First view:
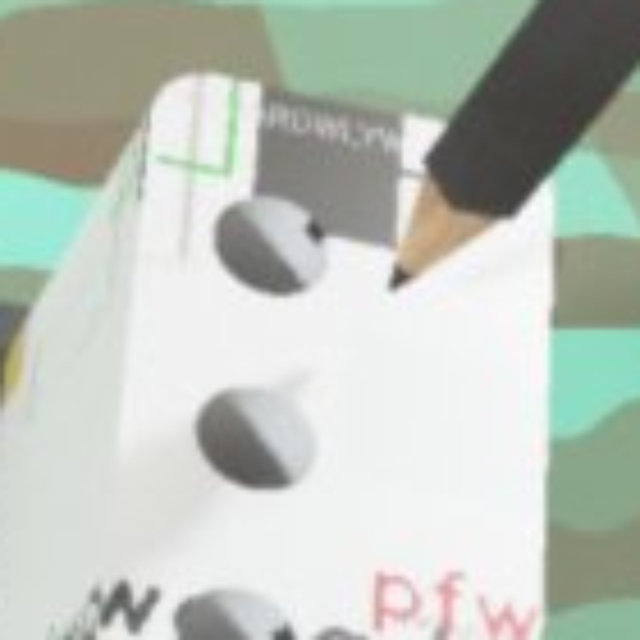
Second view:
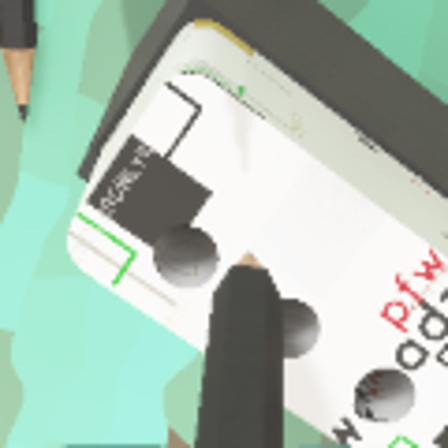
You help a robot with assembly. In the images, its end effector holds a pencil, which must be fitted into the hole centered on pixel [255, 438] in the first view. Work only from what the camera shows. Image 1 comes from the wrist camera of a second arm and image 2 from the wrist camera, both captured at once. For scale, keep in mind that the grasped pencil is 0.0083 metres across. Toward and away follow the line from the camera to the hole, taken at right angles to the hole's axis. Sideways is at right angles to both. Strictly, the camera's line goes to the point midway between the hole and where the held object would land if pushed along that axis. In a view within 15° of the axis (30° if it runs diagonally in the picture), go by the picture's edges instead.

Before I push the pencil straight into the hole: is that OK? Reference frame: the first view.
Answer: No. Move the pencil 1 mm to the left and 13 mm nearer to the camera. Then guide it straight in.
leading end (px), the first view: (392, 287)
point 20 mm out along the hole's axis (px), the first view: (364, 295)
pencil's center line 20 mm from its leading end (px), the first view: (513, 131)
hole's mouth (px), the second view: (288, 328)
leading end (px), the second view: (249, 254)
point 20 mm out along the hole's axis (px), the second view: (289, 387)
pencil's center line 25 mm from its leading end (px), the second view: (245, 325)
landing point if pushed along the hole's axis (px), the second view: (250, 240)
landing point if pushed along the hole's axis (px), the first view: (360, 328)
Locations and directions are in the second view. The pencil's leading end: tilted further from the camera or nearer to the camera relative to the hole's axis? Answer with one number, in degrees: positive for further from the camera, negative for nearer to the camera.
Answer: 0
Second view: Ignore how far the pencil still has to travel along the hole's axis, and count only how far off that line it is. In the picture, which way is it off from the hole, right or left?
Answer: left
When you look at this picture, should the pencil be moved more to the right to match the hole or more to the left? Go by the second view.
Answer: right
